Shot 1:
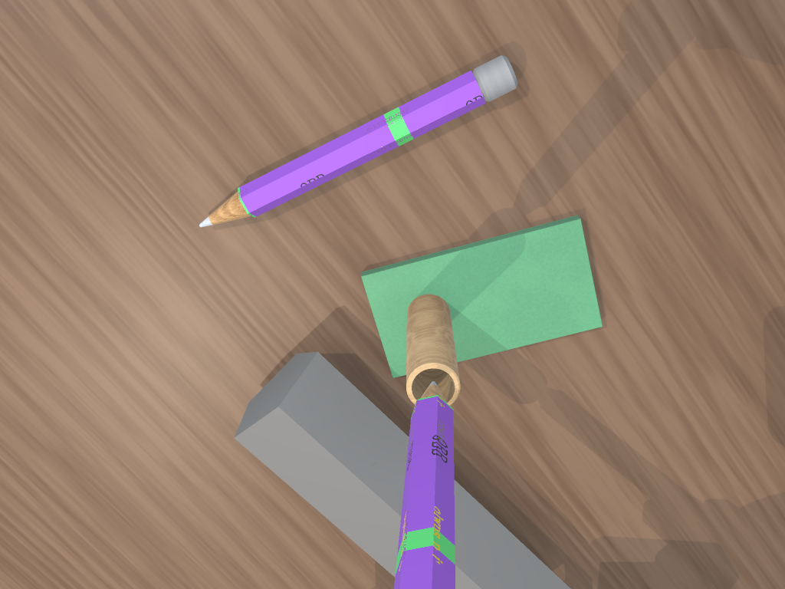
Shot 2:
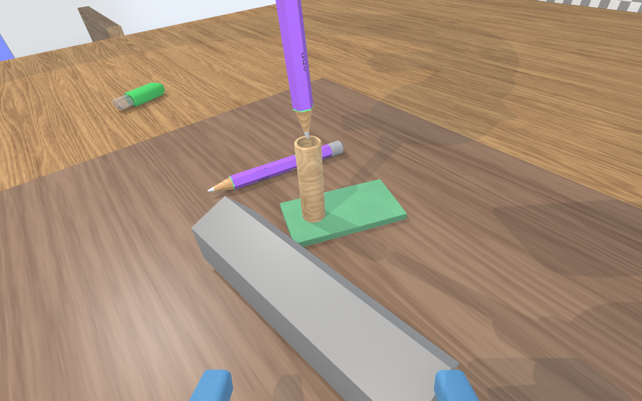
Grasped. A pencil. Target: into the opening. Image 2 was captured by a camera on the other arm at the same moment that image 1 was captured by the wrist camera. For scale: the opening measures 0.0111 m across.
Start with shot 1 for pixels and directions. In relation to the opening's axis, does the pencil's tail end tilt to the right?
No
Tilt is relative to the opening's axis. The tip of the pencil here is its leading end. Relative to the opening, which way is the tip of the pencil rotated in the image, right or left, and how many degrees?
Right, 3 degrees
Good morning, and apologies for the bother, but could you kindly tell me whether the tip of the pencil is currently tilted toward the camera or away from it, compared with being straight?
Away
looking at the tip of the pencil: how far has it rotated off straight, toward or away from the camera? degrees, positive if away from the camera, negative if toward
+2°
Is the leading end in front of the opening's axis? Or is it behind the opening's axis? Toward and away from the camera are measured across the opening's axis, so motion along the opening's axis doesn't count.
In front
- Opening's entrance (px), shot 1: (433, 388)
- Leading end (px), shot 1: (433, 383)
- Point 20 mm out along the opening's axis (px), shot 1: (435, 428)
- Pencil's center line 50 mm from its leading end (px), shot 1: (428, 497)
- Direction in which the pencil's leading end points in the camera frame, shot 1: [0.07, -0.32, 0.94]
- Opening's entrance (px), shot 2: (307, 142)
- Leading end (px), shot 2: (307, 138)
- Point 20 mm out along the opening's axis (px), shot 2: (304, 105)
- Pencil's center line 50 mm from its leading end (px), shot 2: (292, 32)
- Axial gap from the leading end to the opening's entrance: 1.1 mm
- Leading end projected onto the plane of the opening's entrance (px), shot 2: (307, 140)
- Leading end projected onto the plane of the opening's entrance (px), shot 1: (433, 381)
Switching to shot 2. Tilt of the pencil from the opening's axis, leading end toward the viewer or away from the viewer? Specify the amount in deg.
Toward, 1°
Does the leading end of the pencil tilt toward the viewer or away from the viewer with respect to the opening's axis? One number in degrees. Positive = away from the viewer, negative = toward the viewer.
-1
